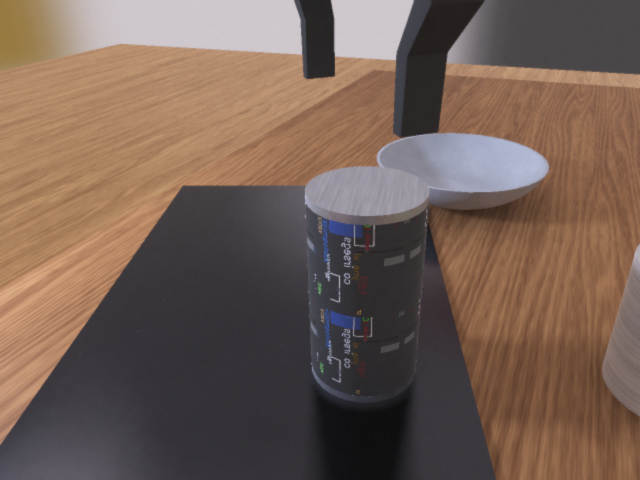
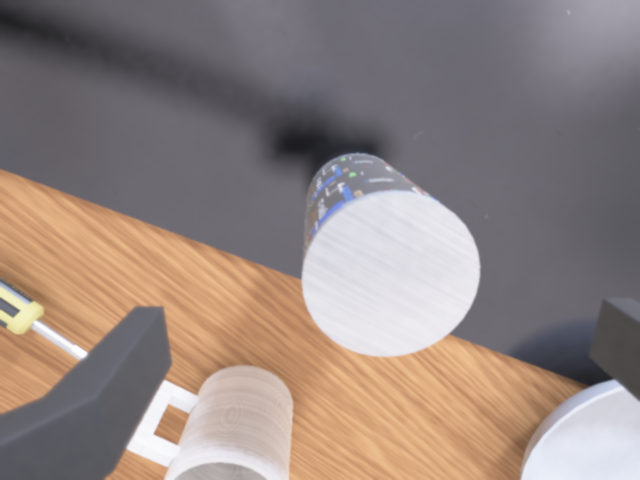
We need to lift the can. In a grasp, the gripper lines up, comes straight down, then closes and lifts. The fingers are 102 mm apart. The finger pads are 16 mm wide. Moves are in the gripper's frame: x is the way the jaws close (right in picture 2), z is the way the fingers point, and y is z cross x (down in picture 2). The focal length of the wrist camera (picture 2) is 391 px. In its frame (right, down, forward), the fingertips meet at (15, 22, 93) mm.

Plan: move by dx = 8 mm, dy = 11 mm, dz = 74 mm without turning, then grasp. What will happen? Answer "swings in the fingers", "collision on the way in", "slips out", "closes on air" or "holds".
holds
